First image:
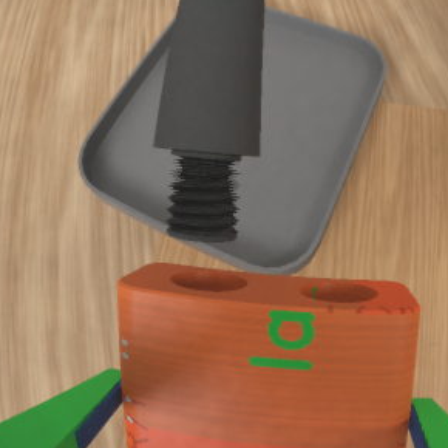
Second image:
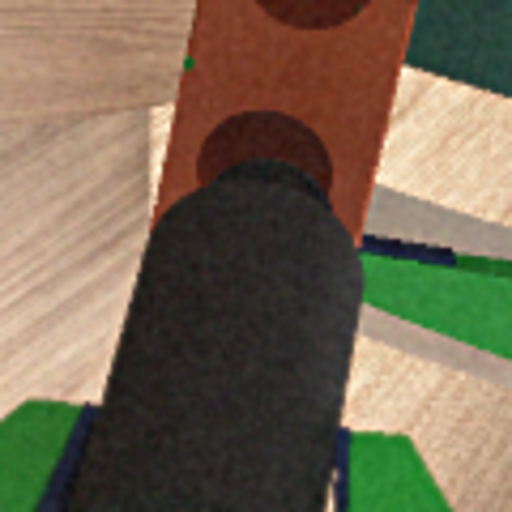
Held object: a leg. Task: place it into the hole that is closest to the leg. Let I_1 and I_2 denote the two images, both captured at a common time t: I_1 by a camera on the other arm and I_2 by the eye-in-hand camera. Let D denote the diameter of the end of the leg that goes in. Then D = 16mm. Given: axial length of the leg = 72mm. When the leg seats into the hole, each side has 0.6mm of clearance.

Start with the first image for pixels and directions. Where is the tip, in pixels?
(201, 236)
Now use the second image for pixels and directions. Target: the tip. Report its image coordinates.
(266, 216)
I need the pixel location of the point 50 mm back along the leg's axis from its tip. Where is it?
(217, 432)
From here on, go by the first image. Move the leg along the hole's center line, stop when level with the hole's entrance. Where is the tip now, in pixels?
(200, 281)
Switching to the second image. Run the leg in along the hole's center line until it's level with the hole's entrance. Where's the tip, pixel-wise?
(273, 187)
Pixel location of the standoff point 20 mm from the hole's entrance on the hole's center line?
(248, 233)
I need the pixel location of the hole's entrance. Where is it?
(264, 173)
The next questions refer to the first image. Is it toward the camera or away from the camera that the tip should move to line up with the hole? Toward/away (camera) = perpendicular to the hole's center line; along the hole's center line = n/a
away
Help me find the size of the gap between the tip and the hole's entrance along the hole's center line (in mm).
10.2 mm
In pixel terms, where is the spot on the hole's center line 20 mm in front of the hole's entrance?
(212, 191)
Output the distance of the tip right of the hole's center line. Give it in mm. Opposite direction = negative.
-1.9
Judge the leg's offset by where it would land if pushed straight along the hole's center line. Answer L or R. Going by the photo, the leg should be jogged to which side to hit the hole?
R
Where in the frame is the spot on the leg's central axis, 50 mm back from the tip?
(221, 9)
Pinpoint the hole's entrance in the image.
(208, 280)
